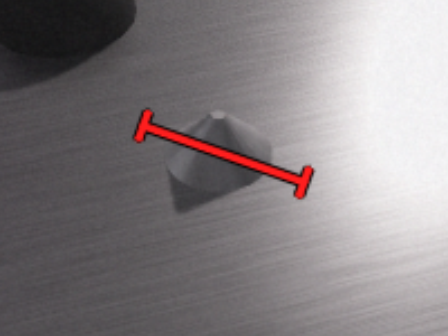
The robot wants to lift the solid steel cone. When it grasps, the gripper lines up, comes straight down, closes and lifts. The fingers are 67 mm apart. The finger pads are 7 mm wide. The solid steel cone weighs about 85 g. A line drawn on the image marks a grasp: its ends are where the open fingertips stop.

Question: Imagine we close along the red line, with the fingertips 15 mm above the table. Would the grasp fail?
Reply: Yes
